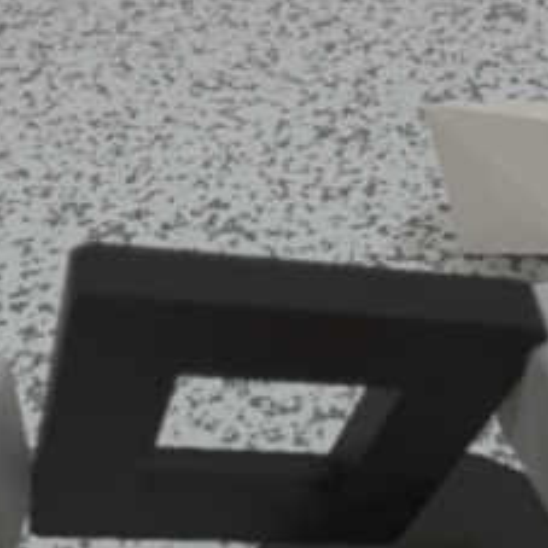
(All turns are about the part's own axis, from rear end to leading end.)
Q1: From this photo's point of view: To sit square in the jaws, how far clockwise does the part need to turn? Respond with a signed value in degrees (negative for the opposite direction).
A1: -18.2

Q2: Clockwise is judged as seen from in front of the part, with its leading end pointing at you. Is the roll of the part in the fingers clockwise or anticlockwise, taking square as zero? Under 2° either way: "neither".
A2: Anticlockwise
